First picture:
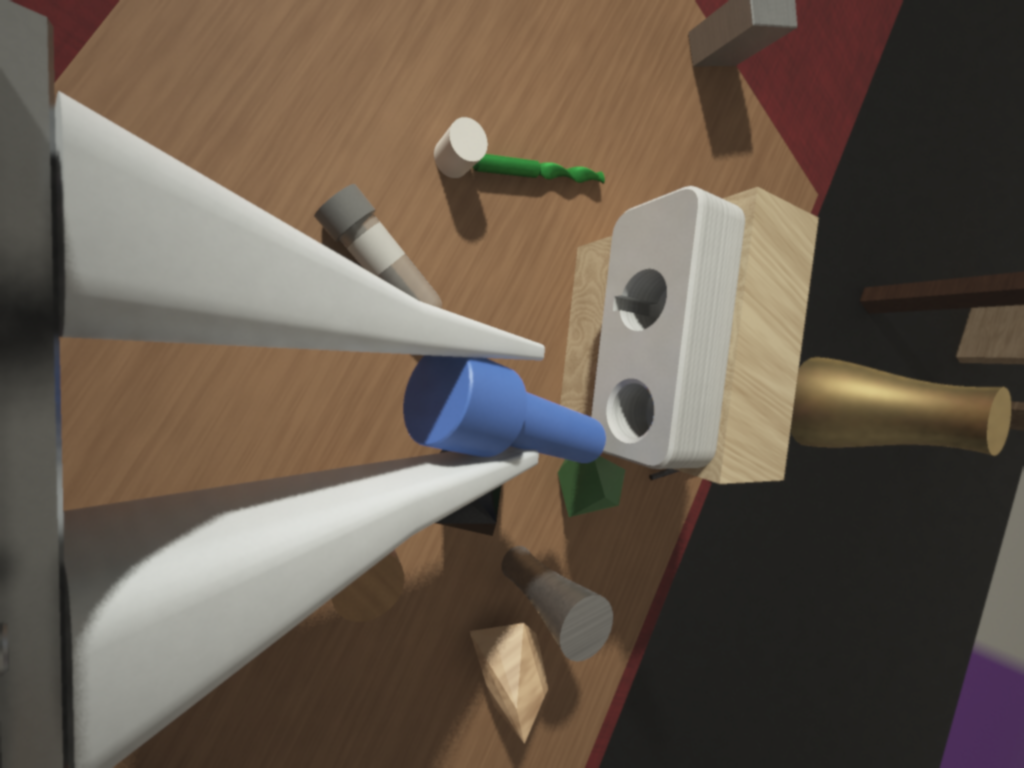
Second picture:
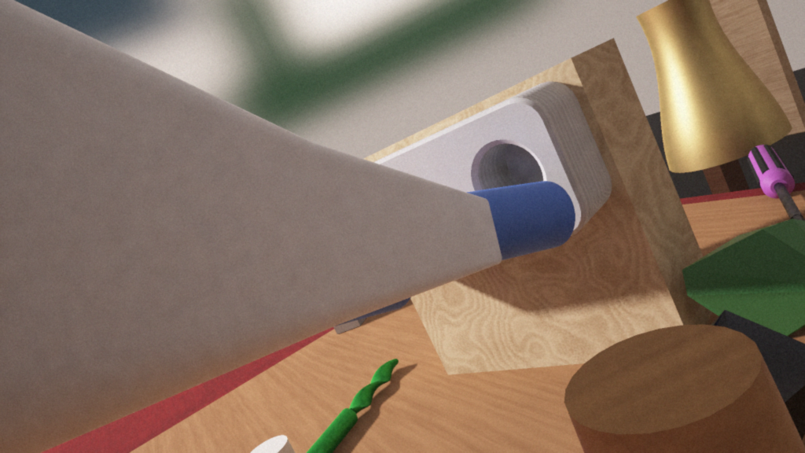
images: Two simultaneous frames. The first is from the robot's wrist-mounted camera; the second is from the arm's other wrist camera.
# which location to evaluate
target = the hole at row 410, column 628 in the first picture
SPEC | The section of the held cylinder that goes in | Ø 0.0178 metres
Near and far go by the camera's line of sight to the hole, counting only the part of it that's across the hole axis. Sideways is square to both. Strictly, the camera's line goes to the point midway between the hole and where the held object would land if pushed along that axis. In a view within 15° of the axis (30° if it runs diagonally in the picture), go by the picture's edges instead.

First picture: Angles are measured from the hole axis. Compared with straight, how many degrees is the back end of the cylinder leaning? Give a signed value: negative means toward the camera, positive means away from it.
-19.1°
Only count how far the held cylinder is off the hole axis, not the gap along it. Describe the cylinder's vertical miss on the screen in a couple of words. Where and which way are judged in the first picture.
Too far down
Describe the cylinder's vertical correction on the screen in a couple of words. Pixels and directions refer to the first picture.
Move it up
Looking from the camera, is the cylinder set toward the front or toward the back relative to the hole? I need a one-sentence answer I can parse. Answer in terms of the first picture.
It is set toward the back.
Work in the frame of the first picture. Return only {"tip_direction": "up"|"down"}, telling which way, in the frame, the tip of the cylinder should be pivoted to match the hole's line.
{"tip_direction": "up"}
